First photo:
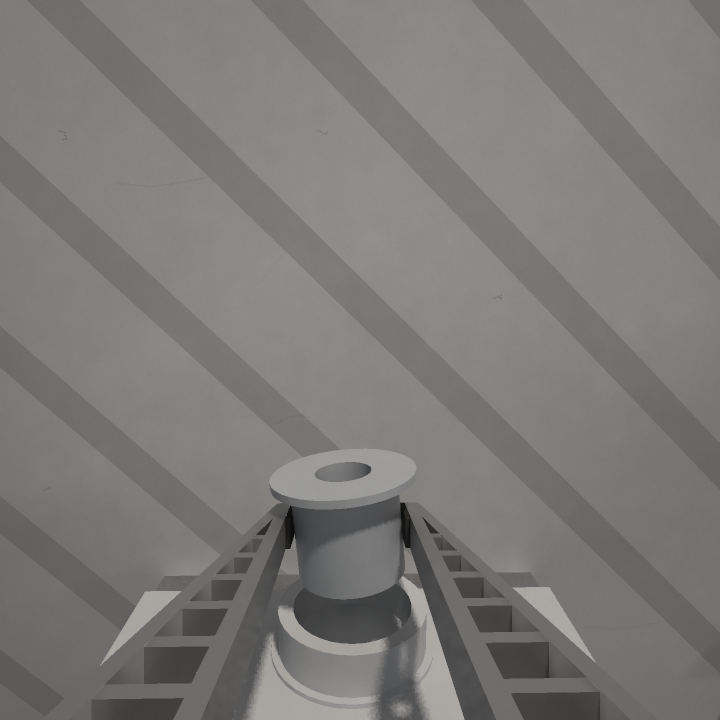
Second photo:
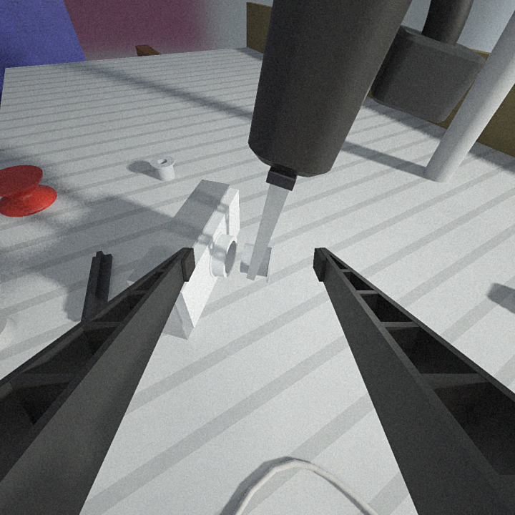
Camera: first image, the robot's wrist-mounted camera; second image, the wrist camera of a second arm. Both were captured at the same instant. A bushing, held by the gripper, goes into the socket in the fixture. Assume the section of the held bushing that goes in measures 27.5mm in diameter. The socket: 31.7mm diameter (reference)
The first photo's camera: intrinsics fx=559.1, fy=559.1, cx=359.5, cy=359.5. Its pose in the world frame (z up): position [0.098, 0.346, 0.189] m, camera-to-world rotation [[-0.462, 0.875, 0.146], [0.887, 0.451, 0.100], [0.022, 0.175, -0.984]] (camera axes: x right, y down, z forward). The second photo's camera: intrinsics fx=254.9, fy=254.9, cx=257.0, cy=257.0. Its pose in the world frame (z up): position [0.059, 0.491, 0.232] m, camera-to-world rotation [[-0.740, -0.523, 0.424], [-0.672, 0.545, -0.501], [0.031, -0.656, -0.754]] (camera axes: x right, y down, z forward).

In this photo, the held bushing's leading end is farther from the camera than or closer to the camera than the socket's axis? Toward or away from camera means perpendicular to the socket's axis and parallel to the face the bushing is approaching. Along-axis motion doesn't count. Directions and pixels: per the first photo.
closer
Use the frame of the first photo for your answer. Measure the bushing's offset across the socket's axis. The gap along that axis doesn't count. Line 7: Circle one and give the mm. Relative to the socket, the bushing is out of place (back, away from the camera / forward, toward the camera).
Forward, toward the camera, 3 mm
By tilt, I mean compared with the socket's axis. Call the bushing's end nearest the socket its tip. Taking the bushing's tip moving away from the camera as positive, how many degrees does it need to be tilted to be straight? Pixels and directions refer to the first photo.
2°
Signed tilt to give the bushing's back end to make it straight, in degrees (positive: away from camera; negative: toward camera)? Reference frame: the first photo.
-2°
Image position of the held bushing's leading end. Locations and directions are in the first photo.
[352, 569]
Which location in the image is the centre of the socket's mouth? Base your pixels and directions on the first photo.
[352, 604]
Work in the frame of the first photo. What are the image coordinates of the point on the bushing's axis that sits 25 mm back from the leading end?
[343, 477]
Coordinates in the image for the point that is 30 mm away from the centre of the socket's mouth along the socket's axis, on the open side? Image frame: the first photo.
[352, 499]
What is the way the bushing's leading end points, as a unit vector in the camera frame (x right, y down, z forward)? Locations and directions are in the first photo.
[0.09, 0.99, 0.14]
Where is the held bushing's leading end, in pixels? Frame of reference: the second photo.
[243, 257]
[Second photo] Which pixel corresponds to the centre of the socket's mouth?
[230, 257]
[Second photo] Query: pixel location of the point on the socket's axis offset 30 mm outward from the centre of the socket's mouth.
[261, 264]
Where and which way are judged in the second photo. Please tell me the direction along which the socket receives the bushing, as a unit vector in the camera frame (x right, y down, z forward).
[-0.97, -0.21, 0.15]
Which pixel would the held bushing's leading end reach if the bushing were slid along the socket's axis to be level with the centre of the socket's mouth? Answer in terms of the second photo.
[230, 254]
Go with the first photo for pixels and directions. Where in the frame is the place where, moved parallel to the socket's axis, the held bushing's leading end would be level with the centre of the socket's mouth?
[352, 611]
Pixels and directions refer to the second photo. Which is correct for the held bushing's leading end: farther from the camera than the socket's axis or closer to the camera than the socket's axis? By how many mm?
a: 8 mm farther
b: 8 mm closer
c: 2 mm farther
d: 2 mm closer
d
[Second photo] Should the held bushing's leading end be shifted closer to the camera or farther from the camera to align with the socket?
farther
